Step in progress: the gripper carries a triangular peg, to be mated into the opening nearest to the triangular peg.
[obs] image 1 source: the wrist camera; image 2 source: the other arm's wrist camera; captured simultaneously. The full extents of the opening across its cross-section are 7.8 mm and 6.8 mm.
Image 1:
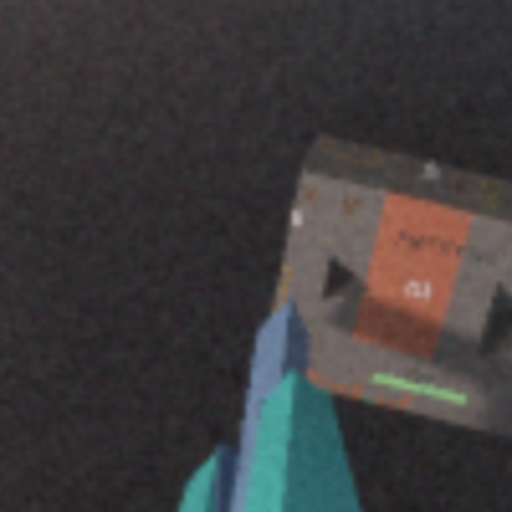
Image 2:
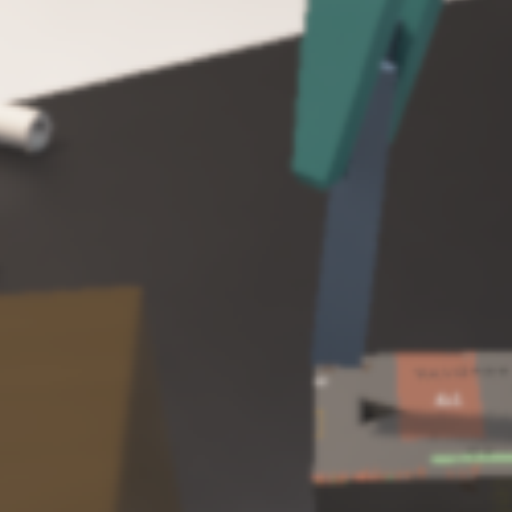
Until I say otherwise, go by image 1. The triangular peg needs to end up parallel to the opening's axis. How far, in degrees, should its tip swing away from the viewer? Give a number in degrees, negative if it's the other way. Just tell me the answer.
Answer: -4
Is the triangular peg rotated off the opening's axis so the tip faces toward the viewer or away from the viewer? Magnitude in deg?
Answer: away, 4°
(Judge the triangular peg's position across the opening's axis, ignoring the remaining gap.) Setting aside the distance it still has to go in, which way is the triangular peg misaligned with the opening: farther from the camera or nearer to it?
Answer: Farther
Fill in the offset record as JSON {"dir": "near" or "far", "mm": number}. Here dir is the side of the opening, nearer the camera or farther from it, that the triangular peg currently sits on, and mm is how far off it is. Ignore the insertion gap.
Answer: {"dir": "far", "mm": 3}
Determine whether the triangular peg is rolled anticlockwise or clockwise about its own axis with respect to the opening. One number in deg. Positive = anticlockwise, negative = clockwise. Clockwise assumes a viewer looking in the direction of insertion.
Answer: -27
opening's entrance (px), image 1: (342, 284)
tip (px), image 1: (286, 321)
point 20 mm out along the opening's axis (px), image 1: (320, 356)
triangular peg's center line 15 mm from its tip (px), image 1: (280, 377)
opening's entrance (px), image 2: (376, 409)
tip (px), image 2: (335, 360)
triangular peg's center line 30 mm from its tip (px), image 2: (357, 170)
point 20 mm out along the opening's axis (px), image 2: (376, 290)
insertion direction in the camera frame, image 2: [-0.04, 0.92, 0.40]
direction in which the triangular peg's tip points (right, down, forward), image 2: [-0.15, 0.93, 0.33]
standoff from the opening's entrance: 10 mm
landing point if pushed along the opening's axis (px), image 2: (336, 418)
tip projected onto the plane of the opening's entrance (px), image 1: (298, 287)
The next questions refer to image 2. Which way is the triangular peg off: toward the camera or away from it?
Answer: Toward the camera, 2 mm.
